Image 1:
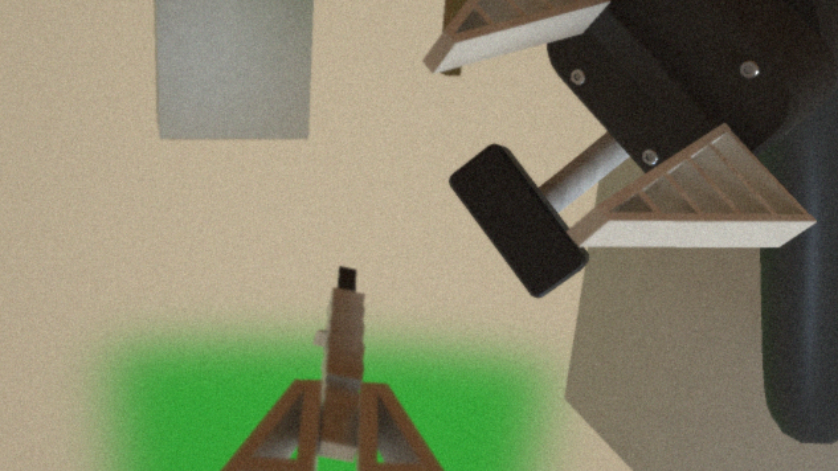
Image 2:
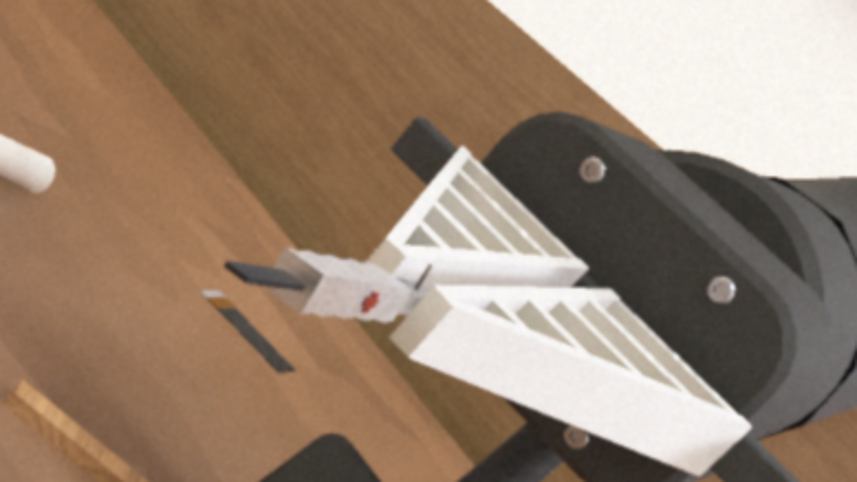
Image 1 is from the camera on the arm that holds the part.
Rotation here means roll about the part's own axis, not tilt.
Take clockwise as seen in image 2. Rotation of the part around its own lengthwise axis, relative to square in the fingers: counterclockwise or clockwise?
counterclockwise
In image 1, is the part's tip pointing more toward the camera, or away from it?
away
